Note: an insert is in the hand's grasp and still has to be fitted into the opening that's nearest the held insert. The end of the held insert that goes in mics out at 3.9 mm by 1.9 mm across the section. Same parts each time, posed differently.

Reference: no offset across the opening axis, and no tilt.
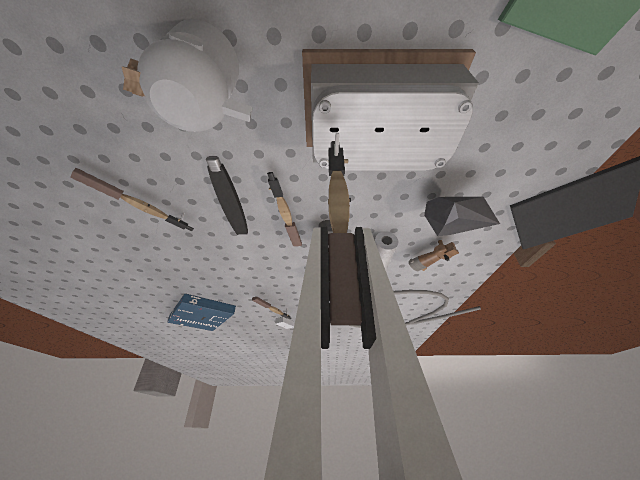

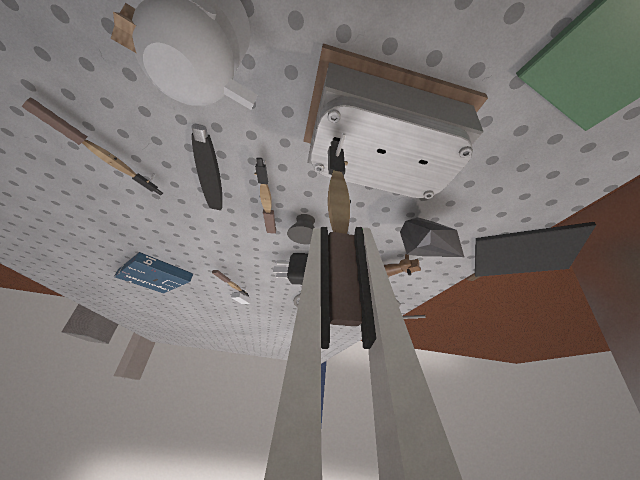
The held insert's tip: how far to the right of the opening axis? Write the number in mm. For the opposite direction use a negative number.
-0.9
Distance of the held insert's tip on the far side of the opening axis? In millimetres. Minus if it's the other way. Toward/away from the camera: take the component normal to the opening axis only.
-0.7
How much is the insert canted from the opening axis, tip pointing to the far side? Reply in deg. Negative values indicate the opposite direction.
5
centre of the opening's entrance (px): [337, 139]
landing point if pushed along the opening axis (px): [335, 138]
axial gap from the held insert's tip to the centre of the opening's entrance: 3.0 mm
